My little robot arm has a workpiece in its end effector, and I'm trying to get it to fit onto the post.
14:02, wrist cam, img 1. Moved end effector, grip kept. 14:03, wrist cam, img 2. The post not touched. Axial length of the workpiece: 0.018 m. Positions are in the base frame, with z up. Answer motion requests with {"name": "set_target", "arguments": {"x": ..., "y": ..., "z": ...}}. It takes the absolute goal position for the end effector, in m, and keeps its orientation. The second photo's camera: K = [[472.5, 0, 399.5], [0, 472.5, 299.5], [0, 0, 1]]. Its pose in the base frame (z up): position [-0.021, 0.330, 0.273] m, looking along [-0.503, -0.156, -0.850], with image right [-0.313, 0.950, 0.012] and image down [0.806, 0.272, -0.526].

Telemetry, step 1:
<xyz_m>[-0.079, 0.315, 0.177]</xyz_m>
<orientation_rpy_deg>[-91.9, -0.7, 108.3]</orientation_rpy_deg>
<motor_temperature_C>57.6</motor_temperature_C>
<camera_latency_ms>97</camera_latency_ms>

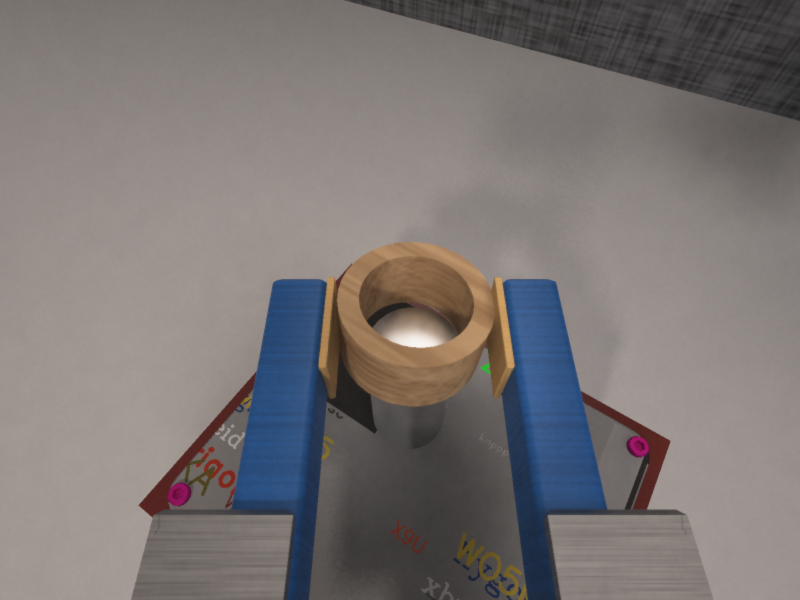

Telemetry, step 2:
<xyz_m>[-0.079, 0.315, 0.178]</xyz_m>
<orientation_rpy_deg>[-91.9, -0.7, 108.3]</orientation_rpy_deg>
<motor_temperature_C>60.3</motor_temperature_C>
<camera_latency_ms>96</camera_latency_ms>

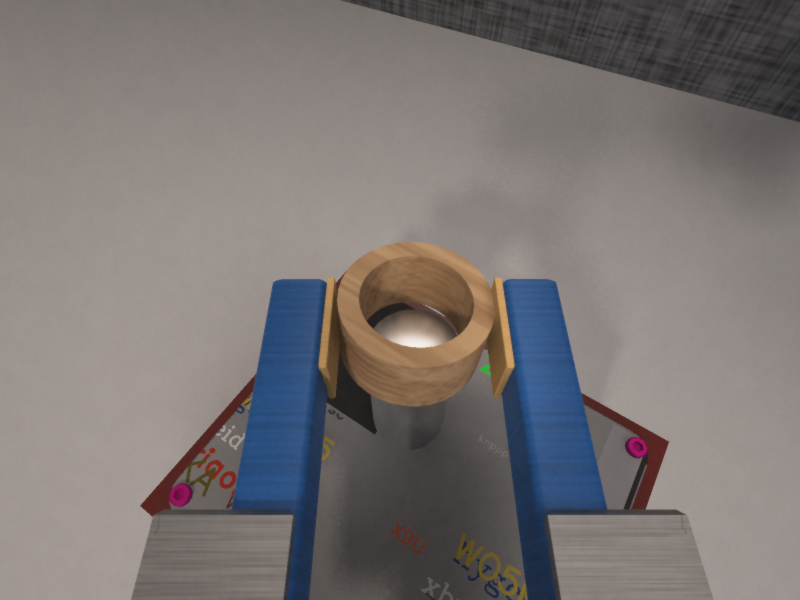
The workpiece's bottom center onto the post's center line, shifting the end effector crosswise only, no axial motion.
{"name": "set_target", "arguments": {"x": -0.079, "y": 0.316, "z": 0.178}}
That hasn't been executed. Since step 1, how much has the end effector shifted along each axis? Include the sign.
[0.000, 0.000, 0.001]
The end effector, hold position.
{"name": "set_target", "arguments": {"x": -0.079, "y": 0.315, "z": 0.178}}
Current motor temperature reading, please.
60.3 C
